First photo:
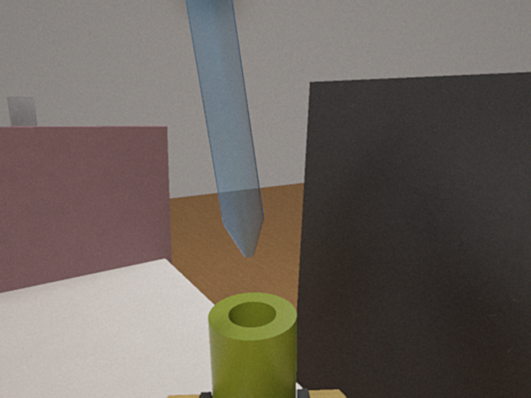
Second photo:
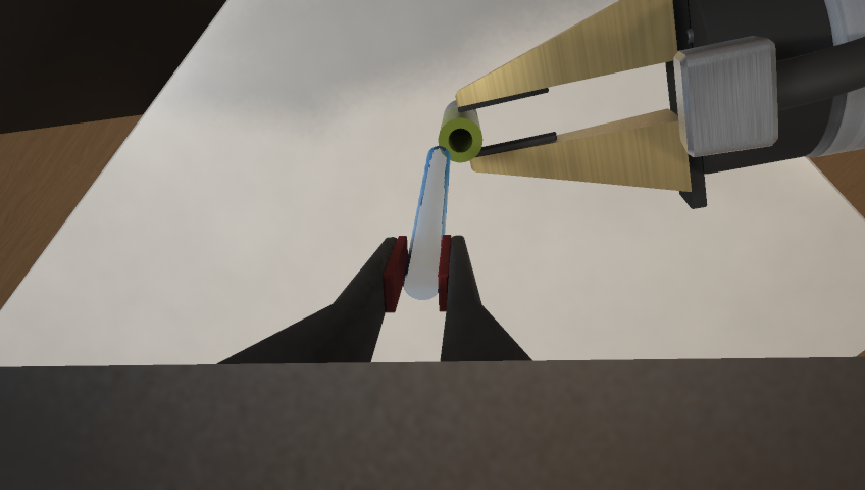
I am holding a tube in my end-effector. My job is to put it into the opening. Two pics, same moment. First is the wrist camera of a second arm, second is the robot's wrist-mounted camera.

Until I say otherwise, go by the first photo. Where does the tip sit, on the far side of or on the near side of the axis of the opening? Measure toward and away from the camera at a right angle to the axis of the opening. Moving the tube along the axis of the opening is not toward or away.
far side

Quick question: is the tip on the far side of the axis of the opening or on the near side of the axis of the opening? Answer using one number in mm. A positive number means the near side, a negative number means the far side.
-8.0
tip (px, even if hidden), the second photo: (439, 150)
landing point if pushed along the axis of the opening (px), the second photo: (440, 146)
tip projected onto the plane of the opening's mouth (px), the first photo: (250, 293)
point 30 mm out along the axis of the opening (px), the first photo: (247, 158)
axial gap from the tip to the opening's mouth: 8.7 mm
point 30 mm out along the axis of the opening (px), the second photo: (460, 155)
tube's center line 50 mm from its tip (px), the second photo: (432, 203)

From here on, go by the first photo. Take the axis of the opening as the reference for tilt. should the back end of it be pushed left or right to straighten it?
right
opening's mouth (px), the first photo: (252, 313)
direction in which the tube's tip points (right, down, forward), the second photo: [0.05, -0.45, 0.89]
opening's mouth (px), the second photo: (460, 140)

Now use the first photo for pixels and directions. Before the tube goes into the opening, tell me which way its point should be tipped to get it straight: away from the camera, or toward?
Away

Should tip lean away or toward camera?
away
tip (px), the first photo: (249, 255)

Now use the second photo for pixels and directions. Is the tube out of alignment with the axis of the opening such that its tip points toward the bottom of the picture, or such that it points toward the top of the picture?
up

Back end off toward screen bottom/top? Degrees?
Toward screen bottom, 7.1°
